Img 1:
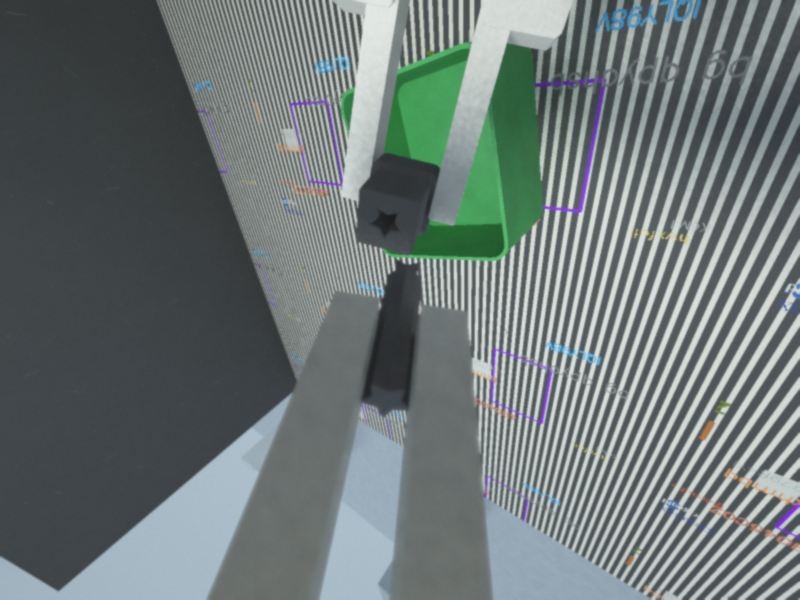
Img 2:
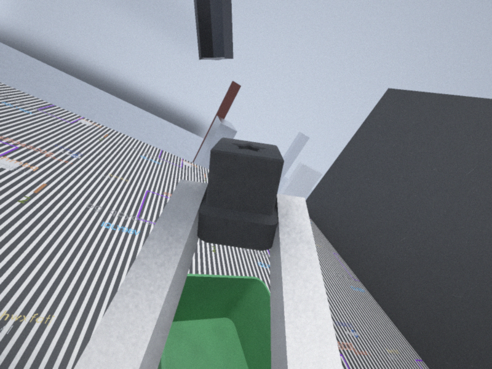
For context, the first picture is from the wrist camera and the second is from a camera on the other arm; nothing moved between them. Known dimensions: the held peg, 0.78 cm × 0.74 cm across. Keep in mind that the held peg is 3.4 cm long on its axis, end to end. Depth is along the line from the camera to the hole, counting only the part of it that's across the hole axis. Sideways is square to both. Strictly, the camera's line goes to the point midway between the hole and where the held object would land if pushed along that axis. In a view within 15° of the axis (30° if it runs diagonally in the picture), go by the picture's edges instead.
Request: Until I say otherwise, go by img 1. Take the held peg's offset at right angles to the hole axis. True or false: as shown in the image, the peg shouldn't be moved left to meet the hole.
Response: False
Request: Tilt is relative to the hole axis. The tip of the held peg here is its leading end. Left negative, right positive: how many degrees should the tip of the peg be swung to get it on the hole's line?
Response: 7°
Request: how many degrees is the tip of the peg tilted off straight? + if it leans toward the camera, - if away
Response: -7°
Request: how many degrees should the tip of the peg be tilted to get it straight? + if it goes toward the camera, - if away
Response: +7°
